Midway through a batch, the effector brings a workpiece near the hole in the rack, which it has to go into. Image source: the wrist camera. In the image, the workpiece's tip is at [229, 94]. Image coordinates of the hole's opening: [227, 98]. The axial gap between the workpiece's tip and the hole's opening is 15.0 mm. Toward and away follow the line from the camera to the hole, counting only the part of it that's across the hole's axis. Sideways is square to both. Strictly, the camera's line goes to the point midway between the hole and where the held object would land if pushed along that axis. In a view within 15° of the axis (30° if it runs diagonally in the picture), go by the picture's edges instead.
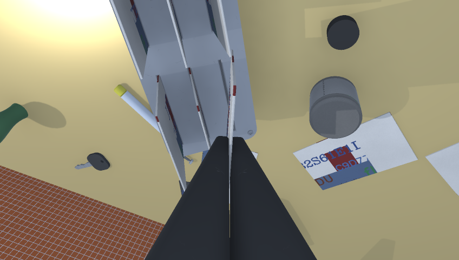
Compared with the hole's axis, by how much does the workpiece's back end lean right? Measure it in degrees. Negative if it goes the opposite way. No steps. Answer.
-7
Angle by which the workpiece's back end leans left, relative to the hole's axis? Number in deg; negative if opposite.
7
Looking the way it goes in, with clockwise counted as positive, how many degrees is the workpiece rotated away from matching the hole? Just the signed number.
+15
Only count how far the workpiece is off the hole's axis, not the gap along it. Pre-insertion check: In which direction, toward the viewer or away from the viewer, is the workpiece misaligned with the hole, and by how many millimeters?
Toward the viewer, 10 mm
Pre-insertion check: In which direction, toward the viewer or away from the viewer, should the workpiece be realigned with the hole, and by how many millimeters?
Away from the viewer, 10 mm
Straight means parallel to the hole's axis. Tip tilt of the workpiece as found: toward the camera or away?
As found, the tip is tilted 13° away from the camera.
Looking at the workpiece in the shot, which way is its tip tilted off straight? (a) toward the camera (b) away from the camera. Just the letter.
b
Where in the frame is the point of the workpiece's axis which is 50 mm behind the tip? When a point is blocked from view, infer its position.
[229, 124]
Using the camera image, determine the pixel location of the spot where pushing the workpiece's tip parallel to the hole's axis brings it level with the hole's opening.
[225, 85]
